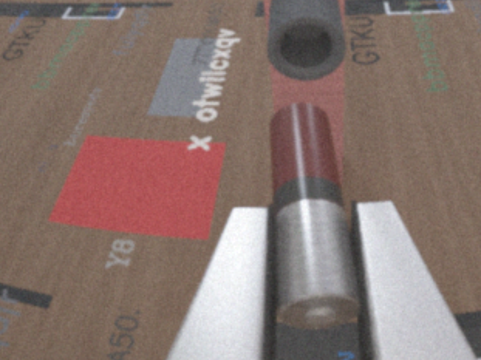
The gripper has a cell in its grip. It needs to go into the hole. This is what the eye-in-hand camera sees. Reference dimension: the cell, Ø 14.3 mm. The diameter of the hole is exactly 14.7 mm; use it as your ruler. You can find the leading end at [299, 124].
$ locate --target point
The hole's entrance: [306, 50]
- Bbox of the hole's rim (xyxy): [279, 28, 333, 71]
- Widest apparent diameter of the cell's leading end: 60 px
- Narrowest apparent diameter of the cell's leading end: 43 px
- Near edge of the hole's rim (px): [305, 28]
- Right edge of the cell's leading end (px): [329, 122]
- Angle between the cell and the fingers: 4°
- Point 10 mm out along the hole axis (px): [307, 73]
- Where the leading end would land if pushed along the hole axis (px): [298, 58]
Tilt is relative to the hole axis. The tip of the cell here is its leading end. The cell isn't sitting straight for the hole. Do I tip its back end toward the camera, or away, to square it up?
Away
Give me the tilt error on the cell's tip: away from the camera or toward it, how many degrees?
Away from the camera, 2°
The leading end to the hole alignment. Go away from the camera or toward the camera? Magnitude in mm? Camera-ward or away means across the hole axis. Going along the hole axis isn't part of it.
Toward, 2.8 mm
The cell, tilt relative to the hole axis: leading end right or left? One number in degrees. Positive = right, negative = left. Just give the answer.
-3
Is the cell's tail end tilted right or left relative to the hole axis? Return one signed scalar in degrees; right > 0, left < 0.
3
